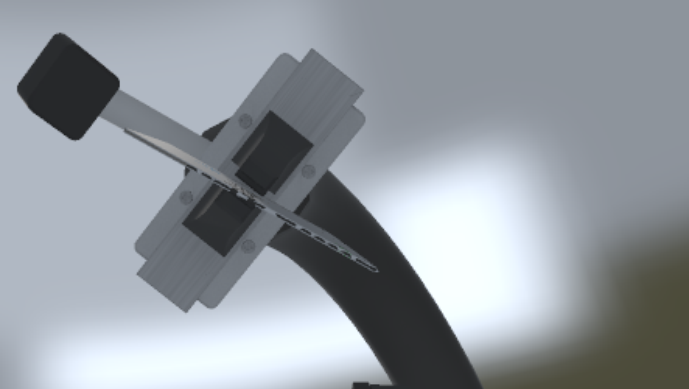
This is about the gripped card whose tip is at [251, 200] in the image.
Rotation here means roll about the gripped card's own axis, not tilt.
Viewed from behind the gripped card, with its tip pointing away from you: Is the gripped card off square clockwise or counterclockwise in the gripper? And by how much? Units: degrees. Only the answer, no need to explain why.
clockwise, 9°

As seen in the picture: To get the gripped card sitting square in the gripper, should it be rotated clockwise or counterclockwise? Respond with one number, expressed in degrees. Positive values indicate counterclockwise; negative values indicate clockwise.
-9
